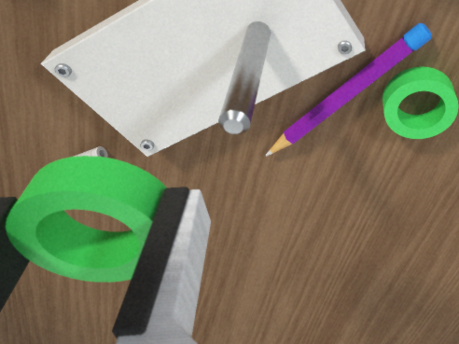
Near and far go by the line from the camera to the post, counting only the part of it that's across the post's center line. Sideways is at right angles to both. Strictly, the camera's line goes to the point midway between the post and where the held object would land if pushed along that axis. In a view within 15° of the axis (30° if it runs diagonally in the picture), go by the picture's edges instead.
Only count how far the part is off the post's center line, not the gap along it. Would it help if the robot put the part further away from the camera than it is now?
No
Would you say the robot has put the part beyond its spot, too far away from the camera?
Yes
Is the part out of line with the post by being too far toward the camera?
No
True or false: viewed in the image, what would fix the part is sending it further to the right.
True
